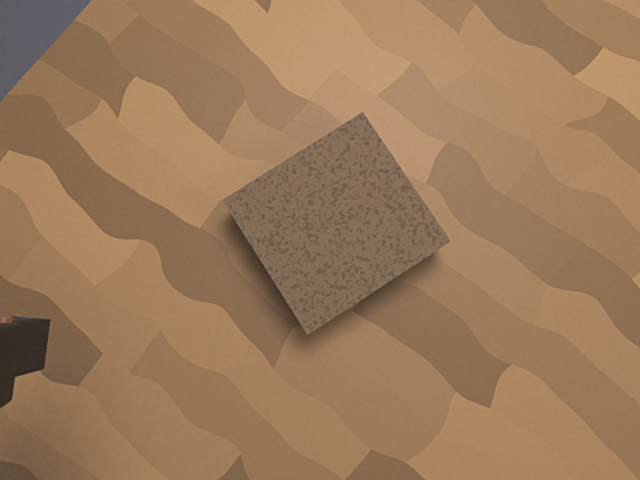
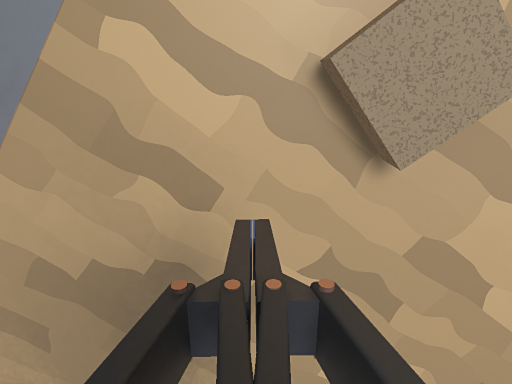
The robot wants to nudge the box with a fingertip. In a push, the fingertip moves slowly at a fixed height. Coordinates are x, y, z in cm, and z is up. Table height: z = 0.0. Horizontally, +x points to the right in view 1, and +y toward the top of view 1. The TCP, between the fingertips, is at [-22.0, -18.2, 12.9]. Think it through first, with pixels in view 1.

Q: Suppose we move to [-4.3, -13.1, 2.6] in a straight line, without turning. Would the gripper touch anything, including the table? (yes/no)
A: Path of the gripper's tip: [28, 342] to [420, 243]
Height above the table: 12.9 cm to 2.6 cm
After 19.6 cm, a finger hits the box at [403, 232].
Answer: yes
